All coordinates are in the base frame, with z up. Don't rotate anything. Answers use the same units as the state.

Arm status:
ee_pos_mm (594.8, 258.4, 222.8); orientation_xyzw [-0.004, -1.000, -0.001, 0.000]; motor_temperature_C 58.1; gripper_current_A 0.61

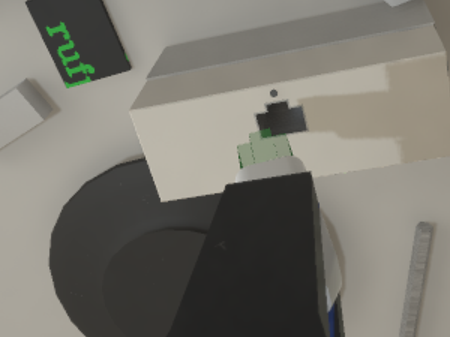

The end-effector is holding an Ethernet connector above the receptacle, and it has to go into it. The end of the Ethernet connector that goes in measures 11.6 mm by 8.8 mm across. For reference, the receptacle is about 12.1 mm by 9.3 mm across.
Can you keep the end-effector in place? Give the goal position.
(594.8, 258.4, 222.8)
